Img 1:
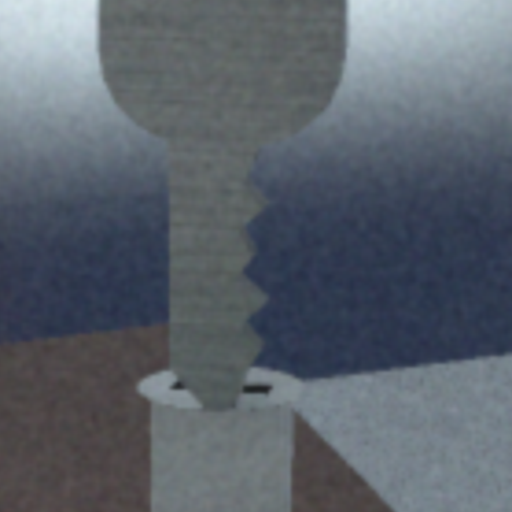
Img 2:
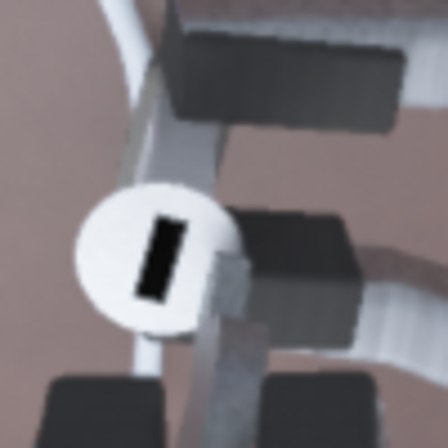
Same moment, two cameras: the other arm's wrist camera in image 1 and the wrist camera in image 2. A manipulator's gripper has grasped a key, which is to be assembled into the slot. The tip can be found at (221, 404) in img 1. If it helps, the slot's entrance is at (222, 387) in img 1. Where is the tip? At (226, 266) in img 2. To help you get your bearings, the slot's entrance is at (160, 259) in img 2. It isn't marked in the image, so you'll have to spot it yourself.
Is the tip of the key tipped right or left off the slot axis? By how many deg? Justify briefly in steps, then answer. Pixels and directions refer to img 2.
Tip at (226, 266)
20 mm back along its center line: (216, 383)
If it were straight, that would be at (215, 383)
The difference has a component of 0.2 px right
At about 12.92 px/mm, that's 0.2 / 12.92 = 0.0 mm
Its tail end leans asin(0.0 / 20) = 0° that way
Answer: 0°

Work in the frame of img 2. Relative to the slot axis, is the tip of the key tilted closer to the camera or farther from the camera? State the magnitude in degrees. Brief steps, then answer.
Tip at (226, 266)
20 mm back along its center line: (216, 383)
If it were straight, that would be at (215, 383)
The difference has a component of 0.0 px closer to the camera
At about 11.25 px/mm, that's 0.0 / 11.25 = 0.0 mm
Its tail end leans asin(0.0 / 20) = 0° that way
Answer: 0°

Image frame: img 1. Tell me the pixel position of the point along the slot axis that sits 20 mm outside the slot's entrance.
(222, 148)

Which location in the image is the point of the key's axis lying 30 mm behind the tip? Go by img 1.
(222, 28)

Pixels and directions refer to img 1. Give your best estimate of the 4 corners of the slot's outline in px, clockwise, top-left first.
(177, 380), (273, 385), (268, 394), (169, 389)

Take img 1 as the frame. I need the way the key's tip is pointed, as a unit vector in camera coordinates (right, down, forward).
[-0.02, 0.95, 0.32]

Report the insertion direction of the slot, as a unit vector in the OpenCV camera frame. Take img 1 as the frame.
[-0.02, 0.95, 0.32]

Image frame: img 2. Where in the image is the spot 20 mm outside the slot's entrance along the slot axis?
(144, 375)

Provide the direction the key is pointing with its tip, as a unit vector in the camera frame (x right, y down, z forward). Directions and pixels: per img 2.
[0.01, -0.47, 0.88]

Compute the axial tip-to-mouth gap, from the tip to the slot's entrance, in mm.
0.2 mm

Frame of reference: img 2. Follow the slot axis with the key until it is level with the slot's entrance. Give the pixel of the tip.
(226, 265)

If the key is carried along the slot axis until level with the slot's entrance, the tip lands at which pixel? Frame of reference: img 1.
(221, 405)

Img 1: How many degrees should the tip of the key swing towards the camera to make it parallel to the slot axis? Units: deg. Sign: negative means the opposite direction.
0
